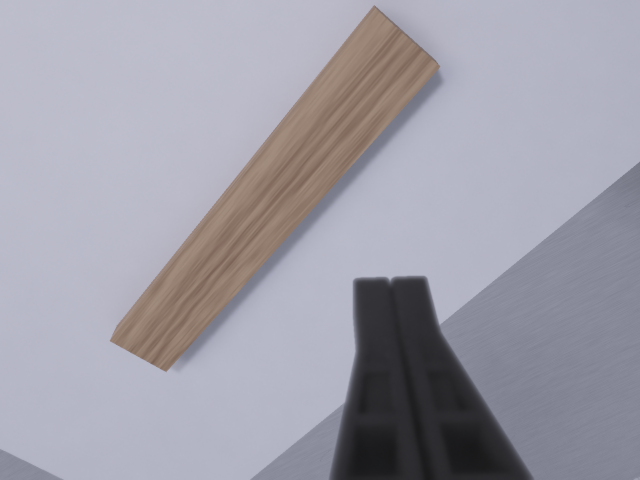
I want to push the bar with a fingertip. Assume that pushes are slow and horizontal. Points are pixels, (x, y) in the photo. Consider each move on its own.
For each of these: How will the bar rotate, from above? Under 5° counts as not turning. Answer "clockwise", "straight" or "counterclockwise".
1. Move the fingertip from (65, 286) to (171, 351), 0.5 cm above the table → counterclockwise
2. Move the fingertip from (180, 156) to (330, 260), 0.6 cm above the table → clockwise
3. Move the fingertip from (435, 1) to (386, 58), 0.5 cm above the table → straight
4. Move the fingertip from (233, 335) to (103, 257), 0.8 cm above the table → clockwise
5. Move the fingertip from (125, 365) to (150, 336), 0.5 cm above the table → straight
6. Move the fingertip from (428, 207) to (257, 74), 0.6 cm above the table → counterclockwise
